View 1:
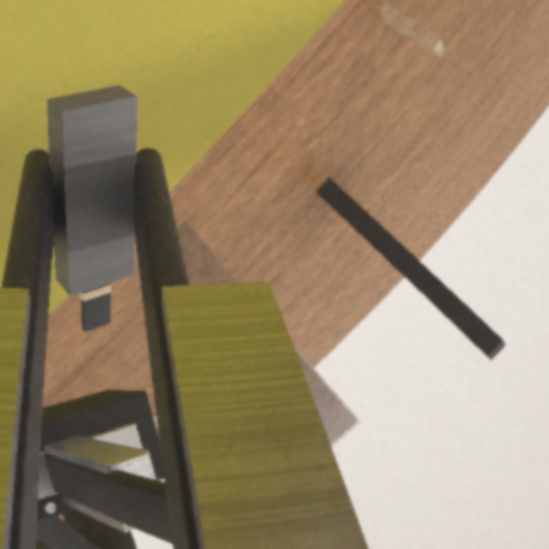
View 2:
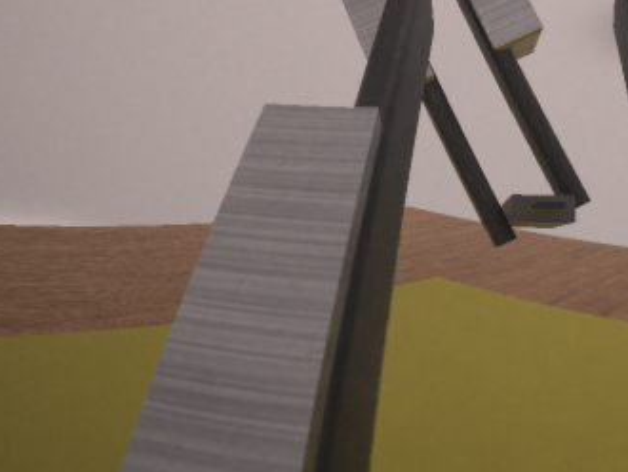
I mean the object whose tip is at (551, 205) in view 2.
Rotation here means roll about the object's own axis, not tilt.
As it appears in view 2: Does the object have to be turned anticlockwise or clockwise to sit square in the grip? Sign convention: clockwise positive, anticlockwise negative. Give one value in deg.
-27
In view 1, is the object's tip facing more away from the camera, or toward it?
away
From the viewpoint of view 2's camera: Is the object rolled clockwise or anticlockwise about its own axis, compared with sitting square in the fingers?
clockwise
